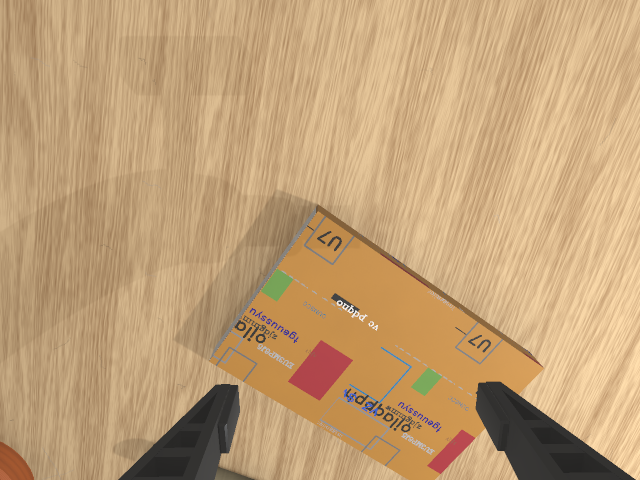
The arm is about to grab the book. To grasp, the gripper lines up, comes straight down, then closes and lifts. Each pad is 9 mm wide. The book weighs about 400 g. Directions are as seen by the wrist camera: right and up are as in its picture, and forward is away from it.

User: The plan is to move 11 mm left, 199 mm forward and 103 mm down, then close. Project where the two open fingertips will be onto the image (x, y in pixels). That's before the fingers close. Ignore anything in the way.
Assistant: (275, 437) and (364, 436)

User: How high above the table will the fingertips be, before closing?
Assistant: 12 mm

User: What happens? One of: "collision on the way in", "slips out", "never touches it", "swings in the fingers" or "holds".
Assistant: collision on the way in
